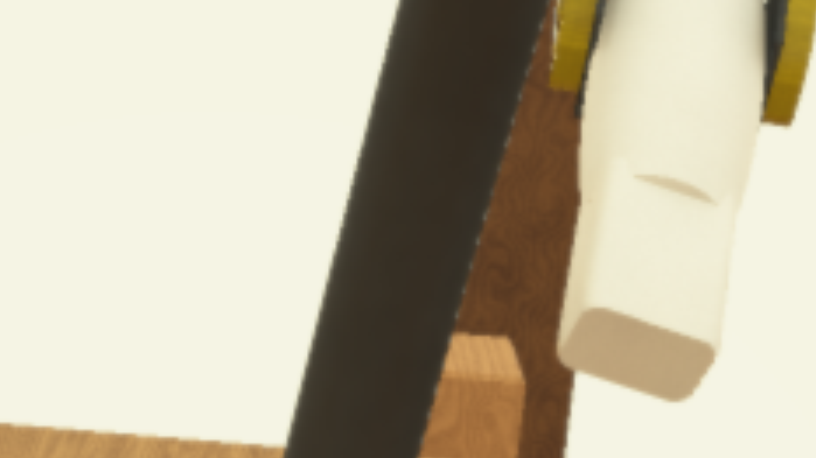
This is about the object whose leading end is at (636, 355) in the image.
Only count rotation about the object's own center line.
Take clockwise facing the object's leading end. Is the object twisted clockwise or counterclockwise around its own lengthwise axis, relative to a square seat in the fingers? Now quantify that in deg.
12.0° clockwise

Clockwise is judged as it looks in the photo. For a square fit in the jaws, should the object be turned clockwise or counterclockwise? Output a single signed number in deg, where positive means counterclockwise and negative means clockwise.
12.0

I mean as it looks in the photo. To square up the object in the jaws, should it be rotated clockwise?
No
